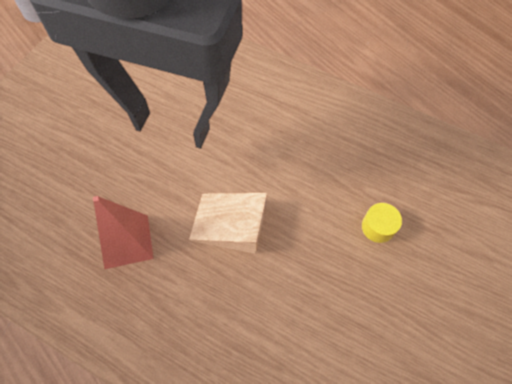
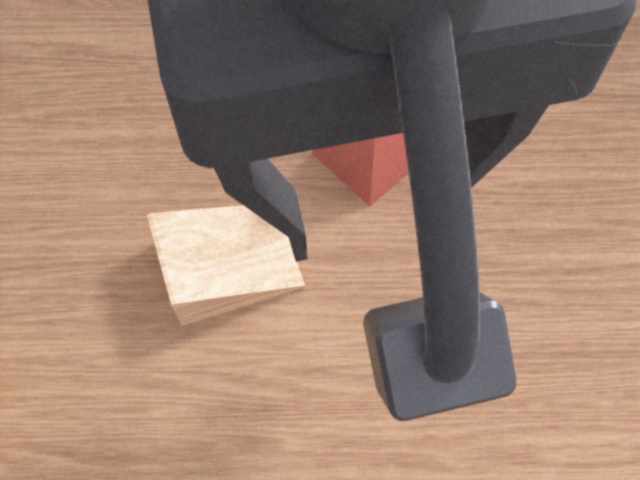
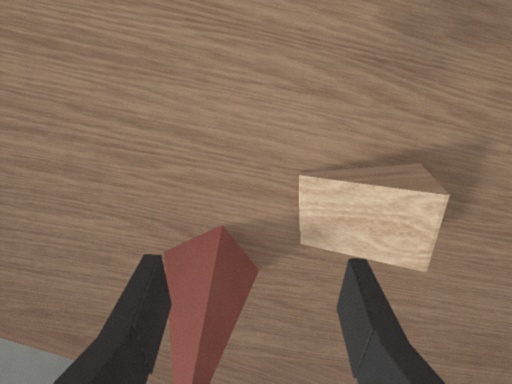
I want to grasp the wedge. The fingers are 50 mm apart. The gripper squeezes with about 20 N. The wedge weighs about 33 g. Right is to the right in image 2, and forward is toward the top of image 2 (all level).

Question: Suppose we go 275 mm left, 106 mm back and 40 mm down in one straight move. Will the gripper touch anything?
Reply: No.
